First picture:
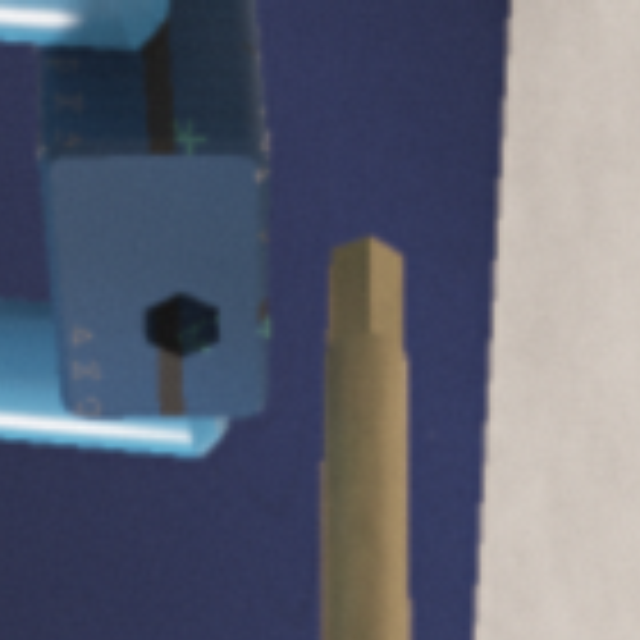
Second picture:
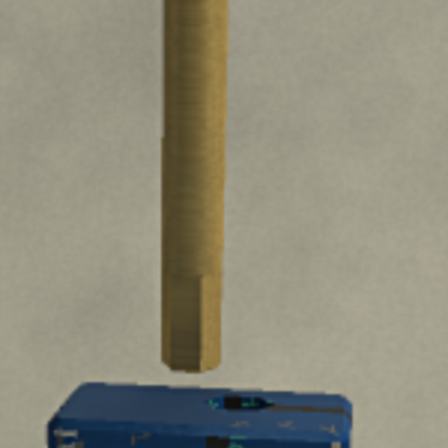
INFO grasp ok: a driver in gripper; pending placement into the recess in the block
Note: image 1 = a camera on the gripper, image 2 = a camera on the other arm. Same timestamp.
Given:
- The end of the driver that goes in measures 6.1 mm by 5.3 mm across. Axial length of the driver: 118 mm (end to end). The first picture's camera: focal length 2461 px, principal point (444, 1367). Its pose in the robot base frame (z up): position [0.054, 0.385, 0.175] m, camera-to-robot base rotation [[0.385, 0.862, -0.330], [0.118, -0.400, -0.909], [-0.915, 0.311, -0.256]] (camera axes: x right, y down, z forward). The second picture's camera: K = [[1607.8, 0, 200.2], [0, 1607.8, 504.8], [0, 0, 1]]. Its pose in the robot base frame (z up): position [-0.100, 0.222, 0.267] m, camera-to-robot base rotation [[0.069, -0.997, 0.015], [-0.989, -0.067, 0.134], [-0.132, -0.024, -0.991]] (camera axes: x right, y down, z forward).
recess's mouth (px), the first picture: (182, 325)
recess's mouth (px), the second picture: (239, 403)

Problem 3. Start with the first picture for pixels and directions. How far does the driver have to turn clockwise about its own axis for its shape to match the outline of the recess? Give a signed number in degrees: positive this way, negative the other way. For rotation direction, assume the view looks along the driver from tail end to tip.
-4.1
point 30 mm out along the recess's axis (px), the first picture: (201, 630)
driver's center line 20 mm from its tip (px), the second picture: (193, 167)
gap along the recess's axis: 0.03 cm
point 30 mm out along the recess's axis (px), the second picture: (250, 68)

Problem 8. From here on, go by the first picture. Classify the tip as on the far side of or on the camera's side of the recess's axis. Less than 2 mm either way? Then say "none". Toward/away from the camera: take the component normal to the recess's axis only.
camera's side

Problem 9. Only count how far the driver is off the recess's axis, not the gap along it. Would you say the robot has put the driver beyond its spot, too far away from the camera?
No
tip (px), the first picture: (364, 264)

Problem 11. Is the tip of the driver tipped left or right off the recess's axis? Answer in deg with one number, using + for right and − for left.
4.4

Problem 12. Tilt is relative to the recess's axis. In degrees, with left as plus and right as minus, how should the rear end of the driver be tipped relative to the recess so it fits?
-4.4°
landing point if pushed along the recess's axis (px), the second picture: (190, 369)
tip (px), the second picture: (190, 366)
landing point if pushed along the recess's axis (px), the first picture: (364, 261)

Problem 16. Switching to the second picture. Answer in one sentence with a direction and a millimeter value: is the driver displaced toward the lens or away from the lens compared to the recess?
It is displaced 14.6 mm away from the lens.
